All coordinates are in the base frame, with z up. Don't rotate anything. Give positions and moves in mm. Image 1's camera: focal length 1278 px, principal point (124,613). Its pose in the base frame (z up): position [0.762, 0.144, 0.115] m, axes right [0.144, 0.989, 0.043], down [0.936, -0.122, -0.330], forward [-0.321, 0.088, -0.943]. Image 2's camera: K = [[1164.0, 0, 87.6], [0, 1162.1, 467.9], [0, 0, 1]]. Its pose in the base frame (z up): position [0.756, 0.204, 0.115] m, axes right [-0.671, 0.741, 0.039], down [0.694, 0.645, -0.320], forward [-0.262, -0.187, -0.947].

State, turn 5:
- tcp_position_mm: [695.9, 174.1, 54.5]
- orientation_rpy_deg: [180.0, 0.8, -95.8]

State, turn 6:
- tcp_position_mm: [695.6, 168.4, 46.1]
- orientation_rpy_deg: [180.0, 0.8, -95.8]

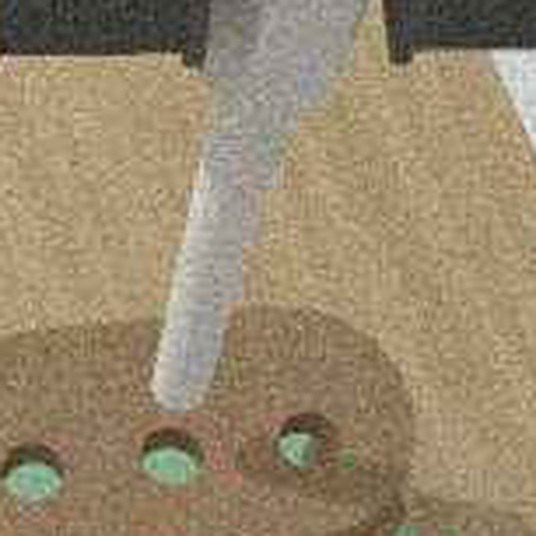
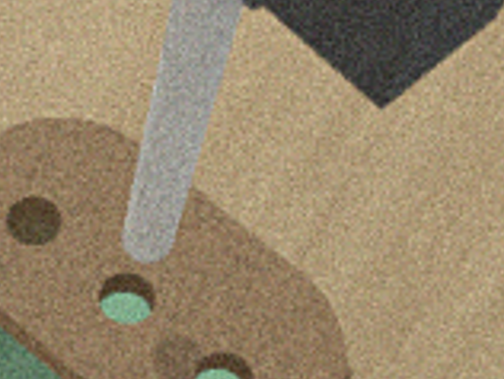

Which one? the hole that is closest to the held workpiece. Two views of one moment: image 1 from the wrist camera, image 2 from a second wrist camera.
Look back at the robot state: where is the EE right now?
[695.6, 168.4, 46.1]
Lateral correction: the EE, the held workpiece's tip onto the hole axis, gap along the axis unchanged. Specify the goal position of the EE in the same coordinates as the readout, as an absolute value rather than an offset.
[697.8, 168.3, 46.1]
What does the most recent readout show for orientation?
[180.0, 0.8, -95.8]
